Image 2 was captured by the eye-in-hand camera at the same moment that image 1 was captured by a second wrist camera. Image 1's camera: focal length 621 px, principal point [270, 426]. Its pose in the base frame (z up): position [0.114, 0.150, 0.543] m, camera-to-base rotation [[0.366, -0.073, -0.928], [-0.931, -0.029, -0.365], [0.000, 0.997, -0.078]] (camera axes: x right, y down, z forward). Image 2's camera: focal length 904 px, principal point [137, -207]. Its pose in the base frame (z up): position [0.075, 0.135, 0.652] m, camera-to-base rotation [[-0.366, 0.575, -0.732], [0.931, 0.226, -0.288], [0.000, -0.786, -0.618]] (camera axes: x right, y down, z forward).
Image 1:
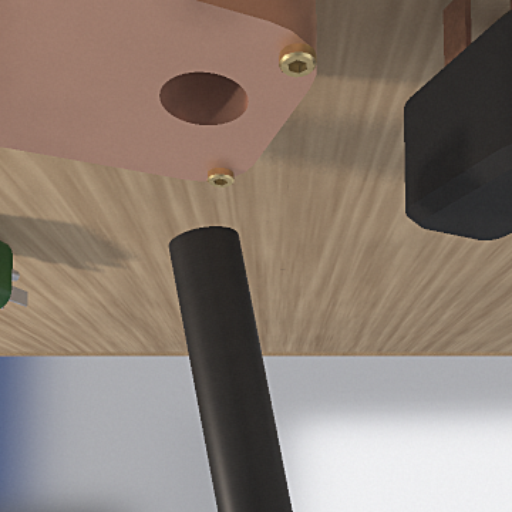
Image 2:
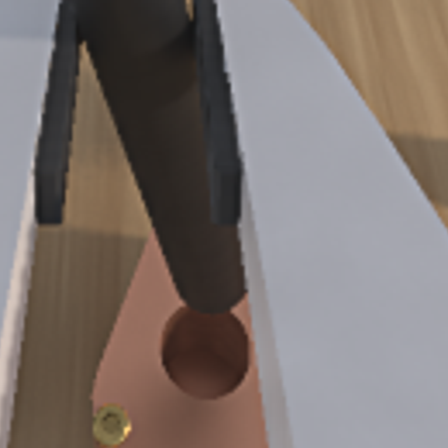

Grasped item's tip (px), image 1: [203, 241]
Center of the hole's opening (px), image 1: [204, 100]
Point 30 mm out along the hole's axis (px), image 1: [202, 261]
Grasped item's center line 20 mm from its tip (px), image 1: [224, 348]
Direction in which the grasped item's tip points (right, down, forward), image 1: [-0.19, -0.98, 0.07]
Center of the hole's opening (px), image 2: [205, 348]
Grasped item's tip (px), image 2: [212, 271]
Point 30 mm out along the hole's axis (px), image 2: [214, 270]
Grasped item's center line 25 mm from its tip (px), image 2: [187, 193]
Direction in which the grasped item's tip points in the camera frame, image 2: [0.19, 0.77, 0.60]
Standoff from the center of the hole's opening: 25.7 mm
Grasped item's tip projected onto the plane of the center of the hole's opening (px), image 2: [204, 337]
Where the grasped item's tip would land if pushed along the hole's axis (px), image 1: [205, 106]
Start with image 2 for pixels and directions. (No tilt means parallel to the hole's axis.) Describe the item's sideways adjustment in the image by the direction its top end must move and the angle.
Right, 11°
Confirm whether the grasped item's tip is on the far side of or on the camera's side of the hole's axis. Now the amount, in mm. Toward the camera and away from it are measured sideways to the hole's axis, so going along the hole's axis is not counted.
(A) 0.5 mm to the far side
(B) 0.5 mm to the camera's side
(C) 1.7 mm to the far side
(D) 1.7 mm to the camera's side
C
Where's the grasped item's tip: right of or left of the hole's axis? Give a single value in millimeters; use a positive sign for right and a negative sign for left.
-0.3
